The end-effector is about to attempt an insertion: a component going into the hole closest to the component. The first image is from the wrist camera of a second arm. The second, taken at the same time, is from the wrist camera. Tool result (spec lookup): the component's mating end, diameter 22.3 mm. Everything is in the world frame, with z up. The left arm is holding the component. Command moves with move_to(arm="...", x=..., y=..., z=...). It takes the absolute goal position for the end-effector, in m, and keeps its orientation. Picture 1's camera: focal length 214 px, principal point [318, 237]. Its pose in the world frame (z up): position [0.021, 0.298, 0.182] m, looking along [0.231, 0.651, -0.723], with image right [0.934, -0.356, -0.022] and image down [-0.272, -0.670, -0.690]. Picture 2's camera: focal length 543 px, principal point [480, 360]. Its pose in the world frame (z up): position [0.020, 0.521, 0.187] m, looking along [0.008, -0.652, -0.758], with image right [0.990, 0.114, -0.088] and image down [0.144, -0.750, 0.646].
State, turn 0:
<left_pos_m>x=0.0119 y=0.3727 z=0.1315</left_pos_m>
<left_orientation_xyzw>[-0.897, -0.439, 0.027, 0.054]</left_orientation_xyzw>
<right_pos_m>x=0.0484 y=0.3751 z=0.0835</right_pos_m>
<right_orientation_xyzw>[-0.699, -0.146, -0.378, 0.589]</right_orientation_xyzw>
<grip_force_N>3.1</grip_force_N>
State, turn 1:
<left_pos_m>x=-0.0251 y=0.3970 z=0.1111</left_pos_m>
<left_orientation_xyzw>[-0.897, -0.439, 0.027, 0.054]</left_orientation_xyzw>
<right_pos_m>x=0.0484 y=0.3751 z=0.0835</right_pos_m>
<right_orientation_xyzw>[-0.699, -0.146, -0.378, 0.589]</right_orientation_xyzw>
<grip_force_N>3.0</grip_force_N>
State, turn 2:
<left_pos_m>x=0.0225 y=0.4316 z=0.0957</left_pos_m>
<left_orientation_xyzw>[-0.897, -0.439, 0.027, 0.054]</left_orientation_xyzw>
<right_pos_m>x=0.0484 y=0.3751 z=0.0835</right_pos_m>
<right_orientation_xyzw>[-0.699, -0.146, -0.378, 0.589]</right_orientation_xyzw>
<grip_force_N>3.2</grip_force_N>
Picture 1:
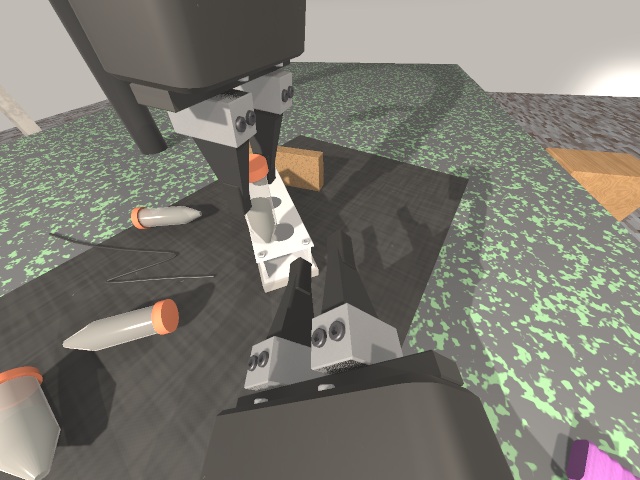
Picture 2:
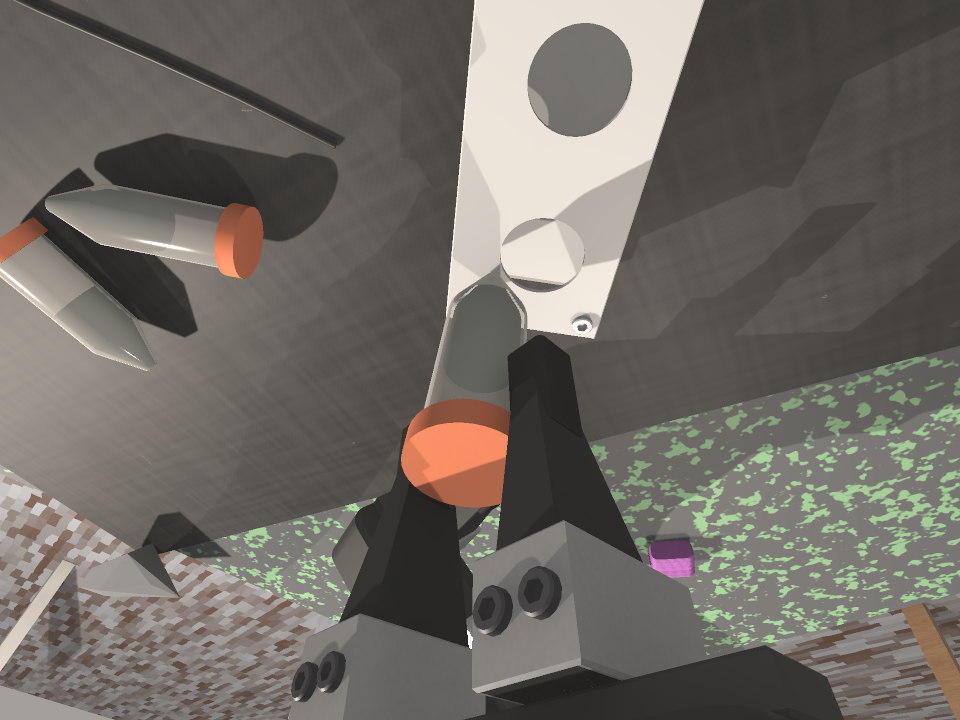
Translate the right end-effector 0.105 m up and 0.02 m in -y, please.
move_to(arm="right", x=0.0484, y=0.3551, z=0.1885)
